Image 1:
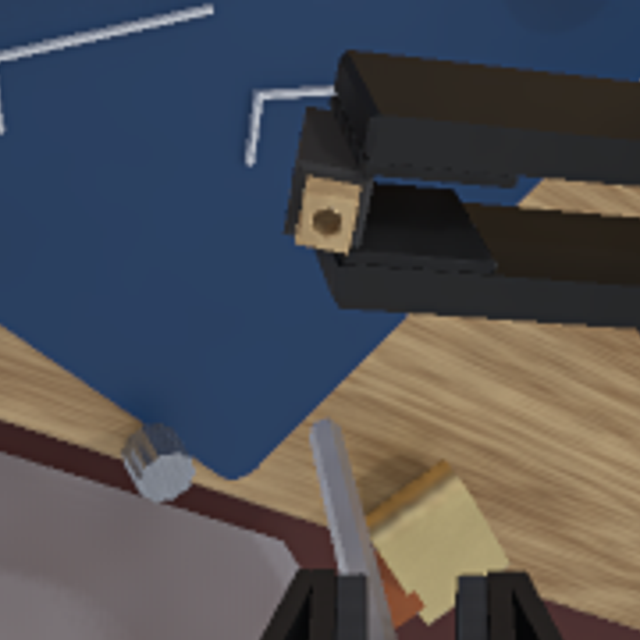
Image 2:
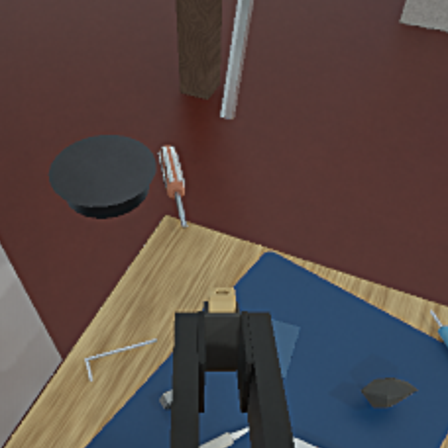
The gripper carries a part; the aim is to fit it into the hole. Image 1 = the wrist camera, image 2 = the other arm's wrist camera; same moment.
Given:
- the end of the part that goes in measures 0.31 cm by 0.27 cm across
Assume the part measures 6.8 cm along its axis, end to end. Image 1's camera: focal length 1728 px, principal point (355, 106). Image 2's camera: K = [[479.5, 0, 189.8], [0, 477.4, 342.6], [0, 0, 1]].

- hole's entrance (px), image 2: (222, 291)
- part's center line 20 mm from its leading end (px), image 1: (351, 540)
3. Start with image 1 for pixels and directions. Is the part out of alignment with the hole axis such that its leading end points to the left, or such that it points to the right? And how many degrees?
9° left
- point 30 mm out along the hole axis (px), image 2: (226, 180)
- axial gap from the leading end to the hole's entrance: 4.41 cm
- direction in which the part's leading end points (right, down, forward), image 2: [-0.12, 0.78, 0.62]
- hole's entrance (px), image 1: (326, 223)
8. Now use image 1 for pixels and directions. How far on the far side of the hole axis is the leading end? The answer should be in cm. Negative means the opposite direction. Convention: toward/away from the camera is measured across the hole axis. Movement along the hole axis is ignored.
0.06
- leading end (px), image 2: (227, 117)
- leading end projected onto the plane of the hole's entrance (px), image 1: (342, 230)
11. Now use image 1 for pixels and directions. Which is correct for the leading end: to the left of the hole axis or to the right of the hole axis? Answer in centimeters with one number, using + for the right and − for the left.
0.20
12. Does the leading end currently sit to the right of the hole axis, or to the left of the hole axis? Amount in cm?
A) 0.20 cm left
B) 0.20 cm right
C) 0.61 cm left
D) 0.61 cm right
B
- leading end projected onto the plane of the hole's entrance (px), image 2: (221, 294)
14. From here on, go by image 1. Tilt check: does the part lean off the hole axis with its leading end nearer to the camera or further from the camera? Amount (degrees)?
6° further
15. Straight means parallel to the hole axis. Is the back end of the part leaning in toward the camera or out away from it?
toward
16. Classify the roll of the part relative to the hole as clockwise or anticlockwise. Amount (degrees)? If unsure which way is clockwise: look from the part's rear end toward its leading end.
Unclear from this view: probably between 14° clockwise and 21° anticlockwise. I'd look again from closer, or from another side.
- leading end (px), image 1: (324, 431)
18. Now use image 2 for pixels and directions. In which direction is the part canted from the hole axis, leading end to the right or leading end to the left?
left
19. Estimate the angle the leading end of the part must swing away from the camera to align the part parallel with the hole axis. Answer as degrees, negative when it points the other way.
-8
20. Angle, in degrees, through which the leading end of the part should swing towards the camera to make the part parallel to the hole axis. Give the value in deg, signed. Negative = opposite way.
8
